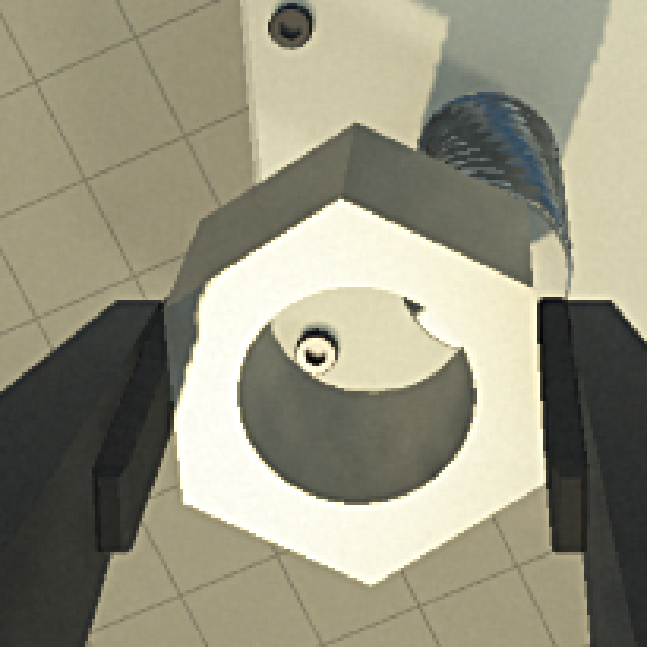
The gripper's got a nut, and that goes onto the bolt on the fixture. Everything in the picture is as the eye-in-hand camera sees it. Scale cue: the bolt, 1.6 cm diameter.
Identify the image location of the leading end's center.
x=370, y=296
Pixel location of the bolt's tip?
x=484, y=274
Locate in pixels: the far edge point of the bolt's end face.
x=476, y=352
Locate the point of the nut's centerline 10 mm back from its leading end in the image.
x=360, y=367
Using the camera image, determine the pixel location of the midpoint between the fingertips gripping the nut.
x=365, y=330
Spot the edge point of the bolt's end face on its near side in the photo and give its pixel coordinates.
x=493, y=196
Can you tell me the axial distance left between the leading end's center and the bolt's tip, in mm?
11
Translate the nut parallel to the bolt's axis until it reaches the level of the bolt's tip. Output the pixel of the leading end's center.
x=381, y=235
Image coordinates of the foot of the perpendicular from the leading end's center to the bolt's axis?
x=483, y=339
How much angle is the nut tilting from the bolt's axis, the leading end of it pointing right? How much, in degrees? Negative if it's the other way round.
-1
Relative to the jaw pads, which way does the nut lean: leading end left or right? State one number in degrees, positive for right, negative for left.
0
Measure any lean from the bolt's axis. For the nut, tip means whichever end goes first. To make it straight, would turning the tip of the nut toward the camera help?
No
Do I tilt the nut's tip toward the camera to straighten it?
No.
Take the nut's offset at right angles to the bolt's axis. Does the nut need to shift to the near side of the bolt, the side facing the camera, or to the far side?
far
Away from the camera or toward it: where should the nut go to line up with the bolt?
Away from it
